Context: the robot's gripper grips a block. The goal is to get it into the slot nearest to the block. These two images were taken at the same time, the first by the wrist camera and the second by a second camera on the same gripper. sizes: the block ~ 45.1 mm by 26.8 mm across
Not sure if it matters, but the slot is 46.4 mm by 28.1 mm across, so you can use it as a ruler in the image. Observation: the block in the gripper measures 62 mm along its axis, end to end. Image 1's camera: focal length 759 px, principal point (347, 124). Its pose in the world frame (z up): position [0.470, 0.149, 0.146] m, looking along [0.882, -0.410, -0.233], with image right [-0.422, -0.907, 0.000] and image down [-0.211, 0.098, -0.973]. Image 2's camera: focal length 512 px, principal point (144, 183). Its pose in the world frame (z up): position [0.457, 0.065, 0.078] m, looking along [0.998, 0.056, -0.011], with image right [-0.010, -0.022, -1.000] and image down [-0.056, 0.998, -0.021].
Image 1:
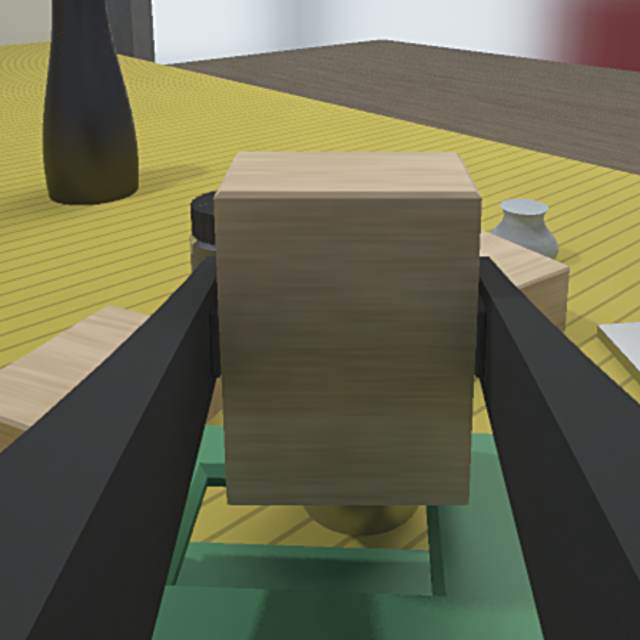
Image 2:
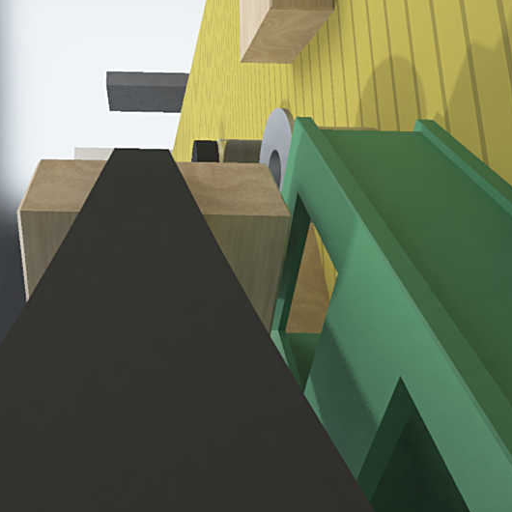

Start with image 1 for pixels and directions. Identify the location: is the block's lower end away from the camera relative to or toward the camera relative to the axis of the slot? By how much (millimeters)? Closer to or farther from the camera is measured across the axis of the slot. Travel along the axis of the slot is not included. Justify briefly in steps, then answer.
Image 1: leading end at (347, 461), slot at (308, 521)
Image 2: leading end at (267, 261), slot at (296, 307)
Let g be the gap along the axis, d the offset away from image 1's camera, and s the offset to the right in image 1
s ≈ 7.8 mm
In image 1 it looks 10.6 mm out along the axis: 0.75 g + 0.66 d - 0.02 s = 10.6
In image 2 it looks -11.8 mm across the axis (down is positive): -0.64 d - 0.77 s = -11.8
Solving: g = 6.4 mm, d = 9.1 mm
So: away, 9.1 mm

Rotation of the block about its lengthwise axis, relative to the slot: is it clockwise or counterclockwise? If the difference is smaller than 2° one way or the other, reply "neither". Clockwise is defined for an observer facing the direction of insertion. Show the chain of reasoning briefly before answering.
Across its leading end, its midline runs from (241, 461) to (453, 461)
Matched to the slot, that would run from (242, 458) to (454, 464)
So it's rolled about 3° counterclockwise
So: counterclockwise

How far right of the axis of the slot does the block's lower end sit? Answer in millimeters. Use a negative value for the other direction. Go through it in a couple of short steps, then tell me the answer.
Leading end at (347, 461), slot at (308, 521)
Gap along the axis ≈ 6.5 mm
Pushed straight in, it lands at (347, 488)
Its miss has a component of 39.3 px right
Scale that way ≈ 5.01 px/mm
Offset = 39.3 / 5.01 = 7.8 mm
So: +7.8
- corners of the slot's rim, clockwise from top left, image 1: (206, 469), (425, 476), (433, 586), (170, 576)
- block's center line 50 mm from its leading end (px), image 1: (347, 230)
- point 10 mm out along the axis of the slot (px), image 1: (308, 477)
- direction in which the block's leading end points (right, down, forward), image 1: [0.00, 0.97, 0.23]
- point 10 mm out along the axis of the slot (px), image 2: (257, 306)
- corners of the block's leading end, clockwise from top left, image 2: (269, 168), (292, 217), (266, 355), (249, 293)
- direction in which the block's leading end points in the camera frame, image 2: [1.00, 0.02, 0.01]
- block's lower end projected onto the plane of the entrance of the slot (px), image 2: (292, 262)
